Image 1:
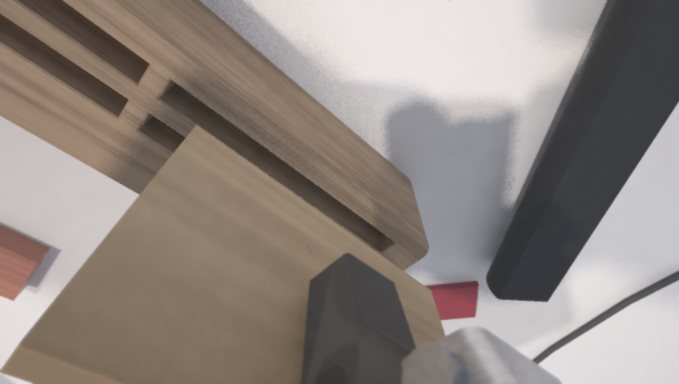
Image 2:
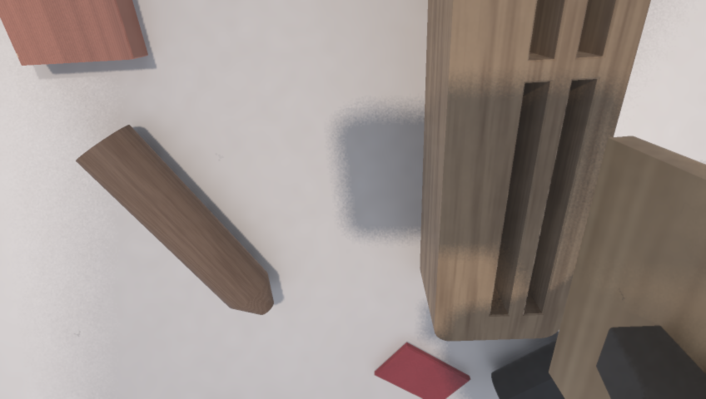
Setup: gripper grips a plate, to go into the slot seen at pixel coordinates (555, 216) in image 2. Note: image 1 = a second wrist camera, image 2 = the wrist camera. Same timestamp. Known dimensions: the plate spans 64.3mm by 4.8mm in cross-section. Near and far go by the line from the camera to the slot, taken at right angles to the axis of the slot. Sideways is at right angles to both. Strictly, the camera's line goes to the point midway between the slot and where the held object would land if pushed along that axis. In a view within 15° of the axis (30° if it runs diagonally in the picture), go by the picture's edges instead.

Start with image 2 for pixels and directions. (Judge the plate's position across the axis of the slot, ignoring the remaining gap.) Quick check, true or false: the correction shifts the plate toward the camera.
True

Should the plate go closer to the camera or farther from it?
Closer

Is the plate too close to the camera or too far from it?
Too far

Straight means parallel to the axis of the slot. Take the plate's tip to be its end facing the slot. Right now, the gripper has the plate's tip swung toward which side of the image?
Left

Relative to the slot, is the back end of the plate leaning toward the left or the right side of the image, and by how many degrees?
Toward the right side, 4 degrees
